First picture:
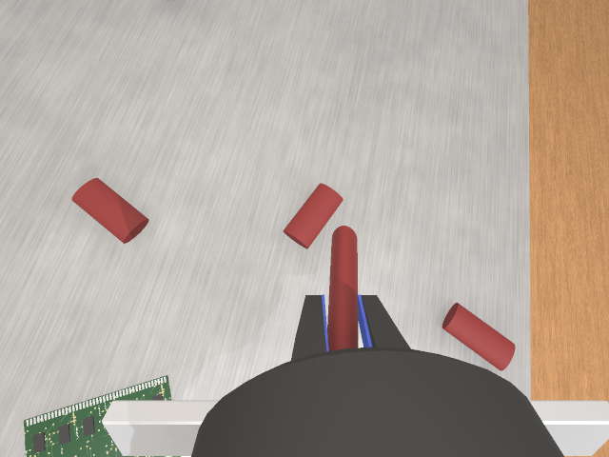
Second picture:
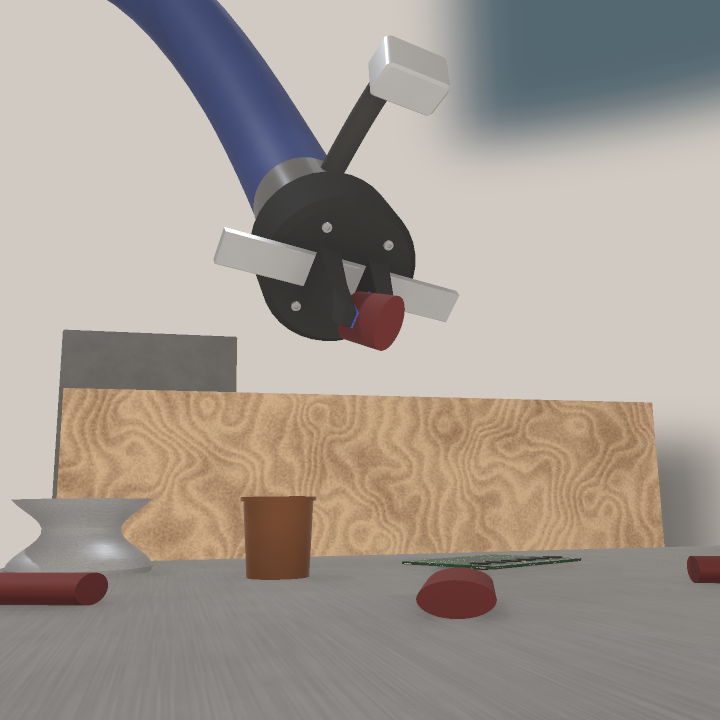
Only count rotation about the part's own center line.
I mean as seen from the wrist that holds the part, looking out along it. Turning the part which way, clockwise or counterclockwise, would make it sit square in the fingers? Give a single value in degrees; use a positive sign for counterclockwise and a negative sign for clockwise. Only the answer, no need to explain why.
-7.5
